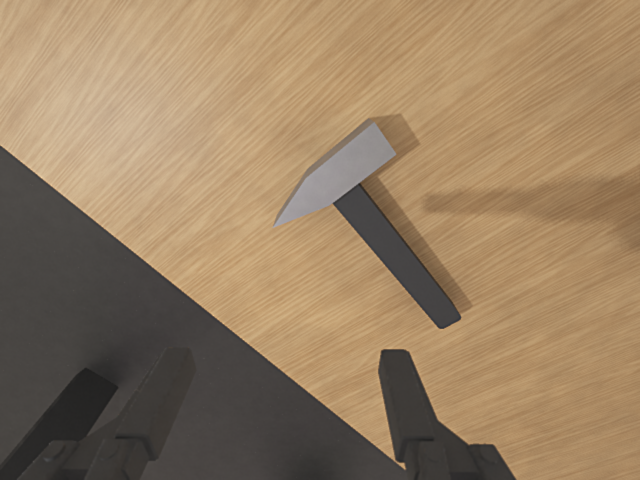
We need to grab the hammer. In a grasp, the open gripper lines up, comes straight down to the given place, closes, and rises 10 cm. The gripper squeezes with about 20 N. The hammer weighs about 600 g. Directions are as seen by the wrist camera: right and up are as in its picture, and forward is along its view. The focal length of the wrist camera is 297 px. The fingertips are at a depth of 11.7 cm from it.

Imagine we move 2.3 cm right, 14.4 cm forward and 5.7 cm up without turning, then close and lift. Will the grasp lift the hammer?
No.

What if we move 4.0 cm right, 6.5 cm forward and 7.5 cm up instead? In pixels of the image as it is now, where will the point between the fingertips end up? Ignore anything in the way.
(363, 196)

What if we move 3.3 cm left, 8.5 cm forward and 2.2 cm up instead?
(251, 278)

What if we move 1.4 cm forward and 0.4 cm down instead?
(290, 356)

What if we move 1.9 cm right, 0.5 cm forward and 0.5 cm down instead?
(333, 367)
